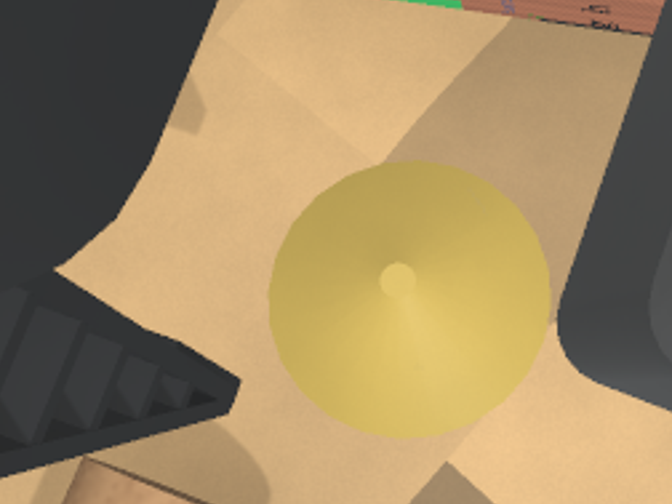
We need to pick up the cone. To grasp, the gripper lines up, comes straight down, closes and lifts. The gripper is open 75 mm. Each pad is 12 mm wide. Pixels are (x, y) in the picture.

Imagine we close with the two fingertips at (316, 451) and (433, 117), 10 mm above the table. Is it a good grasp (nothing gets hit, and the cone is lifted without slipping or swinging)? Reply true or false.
false
